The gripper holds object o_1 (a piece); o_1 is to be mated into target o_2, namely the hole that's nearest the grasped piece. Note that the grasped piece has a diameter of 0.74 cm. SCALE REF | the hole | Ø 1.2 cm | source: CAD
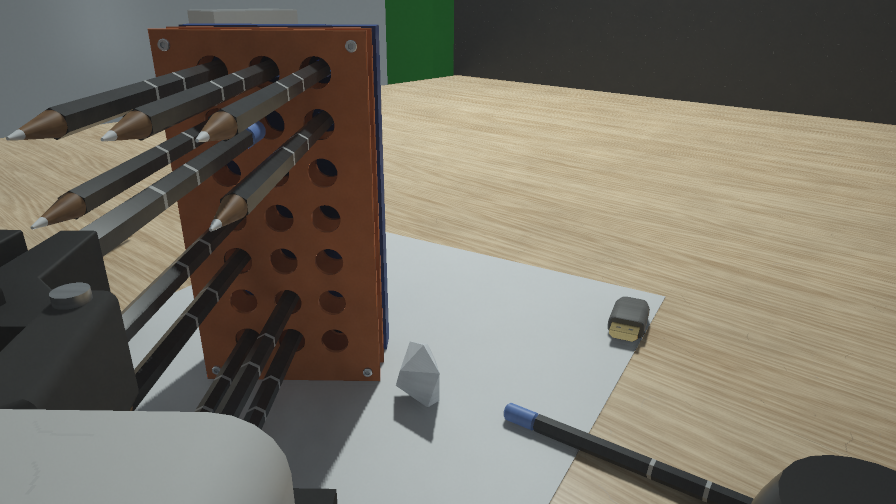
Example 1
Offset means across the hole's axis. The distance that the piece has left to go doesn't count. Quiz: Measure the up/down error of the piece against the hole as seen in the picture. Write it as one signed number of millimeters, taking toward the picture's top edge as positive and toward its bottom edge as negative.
+1.7 mm
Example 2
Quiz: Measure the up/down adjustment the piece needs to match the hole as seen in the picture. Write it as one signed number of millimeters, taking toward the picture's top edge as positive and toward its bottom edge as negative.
-1.7 mm
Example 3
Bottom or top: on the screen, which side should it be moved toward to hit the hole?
bottom
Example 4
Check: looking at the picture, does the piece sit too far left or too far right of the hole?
Too far right
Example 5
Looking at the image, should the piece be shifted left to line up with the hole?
Yes
